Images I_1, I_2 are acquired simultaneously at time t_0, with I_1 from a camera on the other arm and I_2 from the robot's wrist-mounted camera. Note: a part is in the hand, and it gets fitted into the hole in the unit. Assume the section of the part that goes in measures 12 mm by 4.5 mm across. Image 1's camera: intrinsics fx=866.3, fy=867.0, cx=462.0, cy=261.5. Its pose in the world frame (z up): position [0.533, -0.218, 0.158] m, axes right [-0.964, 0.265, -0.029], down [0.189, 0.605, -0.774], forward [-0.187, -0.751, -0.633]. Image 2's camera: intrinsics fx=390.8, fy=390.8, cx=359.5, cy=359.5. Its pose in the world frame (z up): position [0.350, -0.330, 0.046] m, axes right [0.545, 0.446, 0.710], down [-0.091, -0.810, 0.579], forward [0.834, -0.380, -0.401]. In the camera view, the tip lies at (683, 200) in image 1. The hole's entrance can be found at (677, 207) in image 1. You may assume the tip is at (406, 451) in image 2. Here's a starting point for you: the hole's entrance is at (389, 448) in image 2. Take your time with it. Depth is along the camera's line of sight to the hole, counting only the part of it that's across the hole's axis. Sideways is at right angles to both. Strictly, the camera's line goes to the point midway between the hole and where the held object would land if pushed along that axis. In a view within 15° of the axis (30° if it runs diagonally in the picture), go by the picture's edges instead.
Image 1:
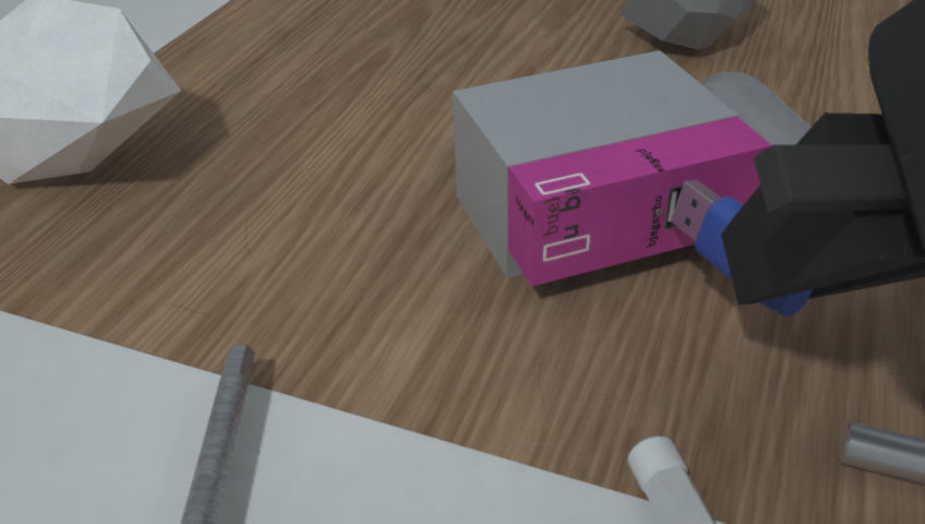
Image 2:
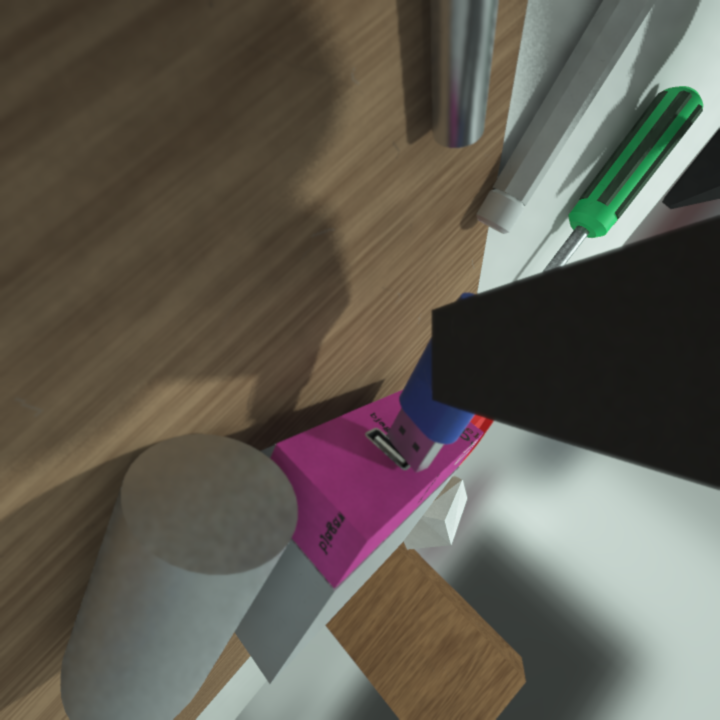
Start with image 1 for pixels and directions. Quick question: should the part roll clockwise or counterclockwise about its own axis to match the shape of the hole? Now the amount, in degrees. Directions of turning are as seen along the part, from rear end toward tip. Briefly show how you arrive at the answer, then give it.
Across its tip, its midline runs from (676, 220) to (690, 179)
Matched to the hole, that would run from (680, 219) to (686, 180)
So it's rolled about 13° clockwise
=> Counterclockwise, 13°
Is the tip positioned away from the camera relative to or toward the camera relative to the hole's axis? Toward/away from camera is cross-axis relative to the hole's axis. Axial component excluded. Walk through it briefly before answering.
Image 1: tip at (683, 200), hole at (677, 207)
Image 2: tip at (406, 451), hole at (389, 448)
Let g be the gap along the axis, d the offset away from image 1's camera, and s the offset to the right in image 1
s ≈ 2.4 mm
In image 1 it looks -0.3 mm out along the axis: 0.74 g + 0.67 d = -0.3
In image 2 it looks 1.5 mm out along the axis: 0.82 g - 0.24 d - 0.52 s = 1.5
Solving: g = 2.4 mm, d = -3.1 mm
=> Toward
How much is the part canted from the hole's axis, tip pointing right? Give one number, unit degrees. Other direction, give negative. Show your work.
Tip at (683, 200)
10 mm back along its center line: (708, 220)
If it were straight, that would be at (704, 222)
The difference has a component of 4.6 px right
At about 4.14 px/mm, that's 4.6 / 4.14 = 1.1 mm
Its rear end leans asin(1.1 / 10) = 6° that way, so its tip points left
=> -6
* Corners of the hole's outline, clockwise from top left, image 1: (671, 189), (688, 185), (682, 224), (665, 228)
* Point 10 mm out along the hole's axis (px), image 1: (697, 228)
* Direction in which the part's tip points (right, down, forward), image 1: [-0.46, -0.55, 0.70]
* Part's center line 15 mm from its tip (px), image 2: (432, 408)
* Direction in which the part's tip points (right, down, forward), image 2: [-0.33, 0.77, 0.55]
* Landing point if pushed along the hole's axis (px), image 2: (401, 458)
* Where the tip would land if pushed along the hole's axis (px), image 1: (678, 195)
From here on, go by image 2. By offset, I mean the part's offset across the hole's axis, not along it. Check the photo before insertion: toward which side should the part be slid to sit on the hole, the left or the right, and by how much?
The left, 3.8 mm
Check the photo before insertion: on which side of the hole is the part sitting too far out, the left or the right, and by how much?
The right, 3.8 mm
